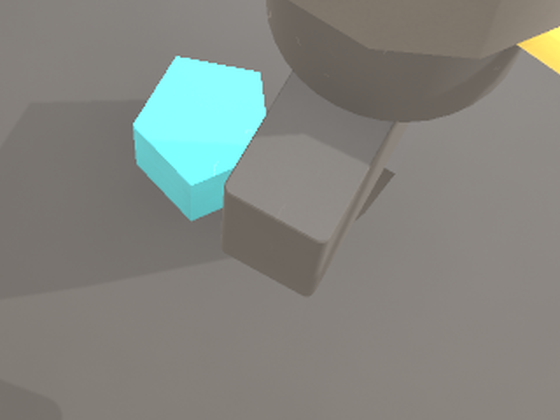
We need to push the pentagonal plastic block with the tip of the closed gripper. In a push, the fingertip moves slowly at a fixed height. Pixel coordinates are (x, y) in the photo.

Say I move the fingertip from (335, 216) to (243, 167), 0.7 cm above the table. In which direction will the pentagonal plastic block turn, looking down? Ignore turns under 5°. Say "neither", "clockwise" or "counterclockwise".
neither
